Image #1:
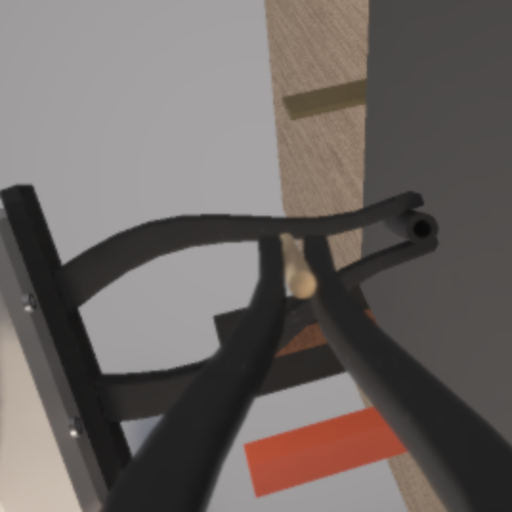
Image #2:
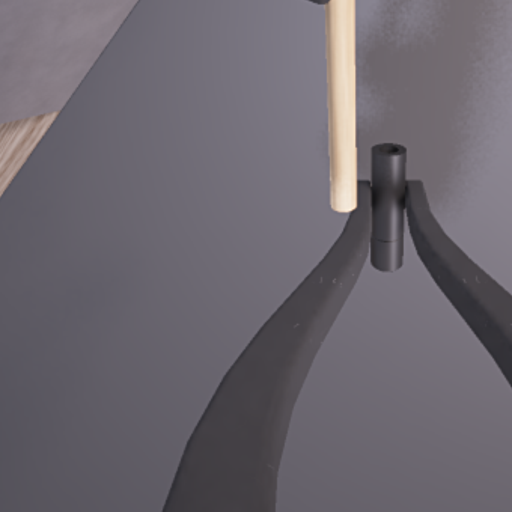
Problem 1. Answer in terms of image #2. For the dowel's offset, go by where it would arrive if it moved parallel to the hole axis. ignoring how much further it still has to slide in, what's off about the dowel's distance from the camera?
it's too close
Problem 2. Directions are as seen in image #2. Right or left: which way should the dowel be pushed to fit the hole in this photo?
It should be pushed to the right.
